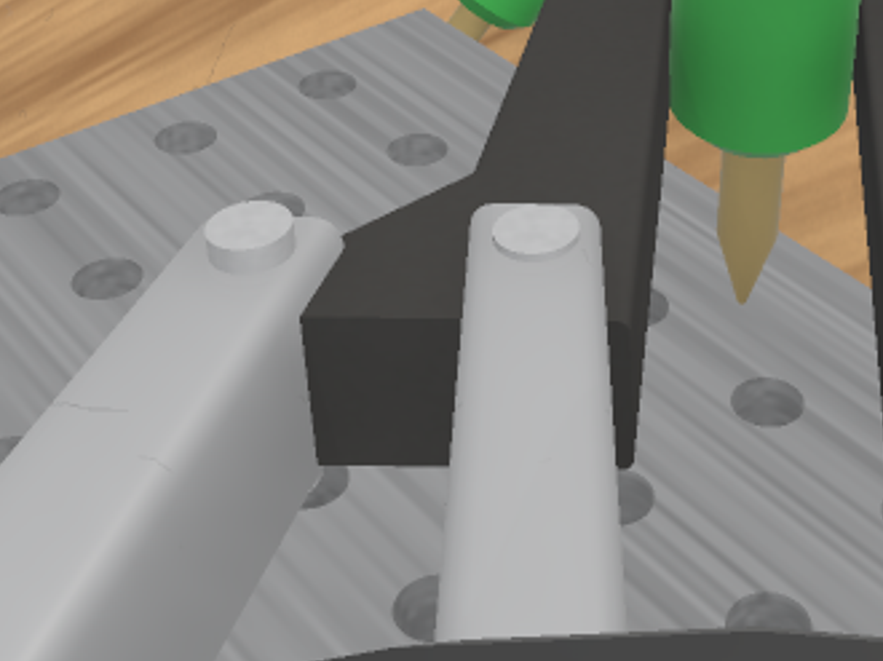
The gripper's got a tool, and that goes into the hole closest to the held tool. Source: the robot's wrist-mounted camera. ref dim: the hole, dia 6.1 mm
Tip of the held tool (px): [741, 301]
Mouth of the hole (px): [767, 401]
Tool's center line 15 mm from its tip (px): [753, 149]
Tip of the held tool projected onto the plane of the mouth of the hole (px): [735, 407]
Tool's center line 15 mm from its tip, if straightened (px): [751, 137]

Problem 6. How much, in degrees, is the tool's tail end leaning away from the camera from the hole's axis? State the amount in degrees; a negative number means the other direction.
-6

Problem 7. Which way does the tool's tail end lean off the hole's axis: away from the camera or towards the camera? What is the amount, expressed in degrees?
6° towards

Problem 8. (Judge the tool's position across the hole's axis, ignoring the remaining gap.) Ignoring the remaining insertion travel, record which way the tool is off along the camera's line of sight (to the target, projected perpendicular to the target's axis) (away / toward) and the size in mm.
Toward, 1.0 mm

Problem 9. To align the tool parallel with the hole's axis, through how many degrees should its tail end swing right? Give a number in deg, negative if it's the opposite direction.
-1

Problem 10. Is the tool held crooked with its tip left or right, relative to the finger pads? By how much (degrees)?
4° left
